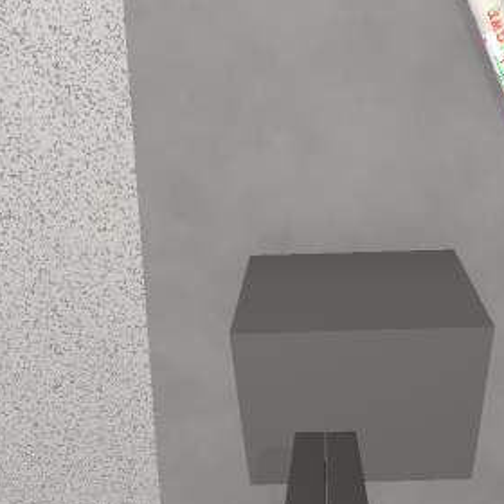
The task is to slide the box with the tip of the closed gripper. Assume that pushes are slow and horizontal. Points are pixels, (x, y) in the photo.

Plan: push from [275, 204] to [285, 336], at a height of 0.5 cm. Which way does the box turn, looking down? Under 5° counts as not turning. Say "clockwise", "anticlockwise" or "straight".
anticlockwise
